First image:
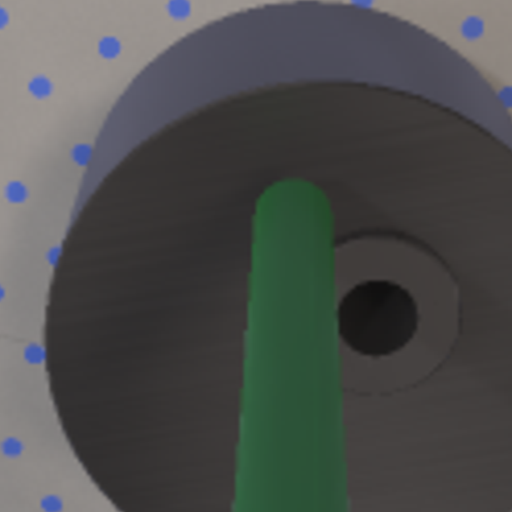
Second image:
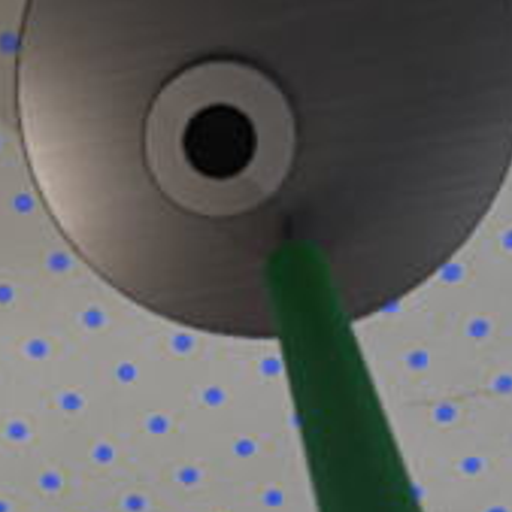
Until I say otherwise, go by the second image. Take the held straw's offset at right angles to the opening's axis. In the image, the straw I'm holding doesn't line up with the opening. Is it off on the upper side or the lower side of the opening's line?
lower
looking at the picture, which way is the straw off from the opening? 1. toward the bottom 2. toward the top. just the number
1
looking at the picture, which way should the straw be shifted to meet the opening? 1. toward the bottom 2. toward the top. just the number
2
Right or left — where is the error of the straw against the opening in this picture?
Right
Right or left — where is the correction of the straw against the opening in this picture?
Left
